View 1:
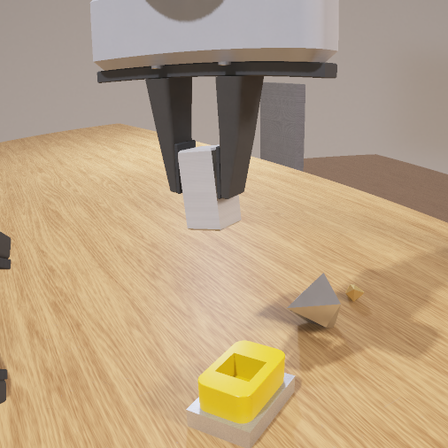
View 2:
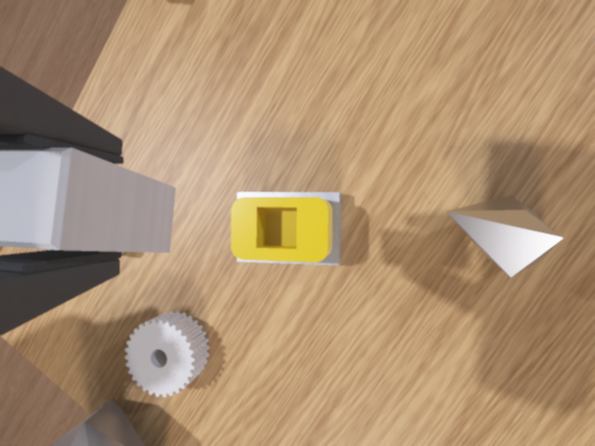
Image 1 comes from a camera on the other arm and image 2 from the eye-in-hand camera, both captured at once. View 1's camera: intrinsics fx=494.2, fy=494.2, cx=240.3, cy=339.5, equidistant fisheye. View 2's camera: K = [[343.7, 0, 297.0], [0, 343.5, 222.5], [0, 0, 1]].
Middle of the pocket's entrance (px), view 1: (241, 366)
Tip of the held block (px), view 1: (214, 226)
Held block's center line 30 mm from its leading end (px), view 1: (207, 162)
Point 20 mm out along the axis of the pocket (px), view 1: (240, 335)
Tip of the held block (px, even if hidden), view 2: (145, 219)
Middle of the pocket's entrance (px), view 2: (276, 227)
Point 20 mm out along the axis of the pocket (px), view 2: (264, 229)
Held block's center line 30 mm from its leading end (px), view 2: (51, 202)
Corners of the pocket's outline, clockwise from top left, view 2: (256, 206), (296, 207), (296, 249), (256, 247)
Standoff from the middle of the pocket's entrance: 85 mm
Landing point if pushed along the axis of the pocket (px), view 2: (249, 217)
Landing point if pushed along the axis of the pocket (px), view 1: (219, 377)
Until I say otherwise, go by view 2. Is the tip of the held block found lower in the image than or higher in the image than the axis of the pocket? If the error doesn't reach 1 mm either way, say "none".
Higher
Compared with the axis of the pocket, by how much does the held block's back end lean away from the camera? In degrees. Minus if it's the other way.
-1.8
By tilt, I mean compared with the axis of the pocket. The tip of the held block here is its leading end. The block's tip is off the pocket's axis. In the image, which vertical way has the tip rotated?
Down
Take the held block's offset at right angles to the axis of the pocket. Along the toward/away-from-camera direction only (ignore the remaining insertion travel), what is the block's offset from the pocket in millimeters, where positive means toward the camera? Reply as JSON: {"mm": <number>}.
{"mm": -14}
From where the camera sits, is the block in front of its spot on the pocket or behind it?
behind
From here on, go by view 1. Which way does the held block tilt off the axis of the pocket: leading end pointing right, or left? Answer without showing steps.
Right
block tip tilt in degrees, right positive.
5.2
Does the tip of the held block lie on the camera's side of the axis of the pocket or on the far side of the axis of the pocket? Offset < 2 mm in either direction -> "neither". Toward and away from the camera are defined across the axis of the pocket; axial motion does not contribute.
Camera's side
